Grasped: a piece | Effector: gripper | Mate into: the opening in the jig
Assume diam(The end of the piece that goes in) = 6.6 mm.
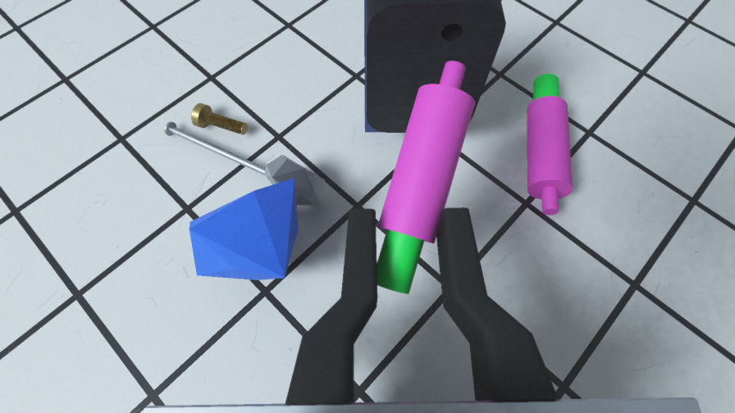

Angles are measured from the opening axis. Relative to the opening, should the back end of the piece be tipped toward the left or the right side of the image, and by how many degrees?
Toward the right side, 23 degrees

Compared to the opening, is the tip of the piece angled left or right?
Right.

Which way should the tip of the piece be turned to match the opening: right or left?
Left

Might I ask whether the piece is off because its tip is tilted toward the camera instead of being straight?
Yes

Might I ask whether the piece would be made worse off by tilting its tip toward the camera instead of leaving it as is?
Yes

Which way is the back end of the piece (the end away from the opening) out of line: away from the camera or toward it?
Away from the camera

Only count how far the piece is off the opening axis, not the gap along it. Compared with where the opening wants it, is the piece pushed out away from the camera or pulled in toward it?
Pushed out
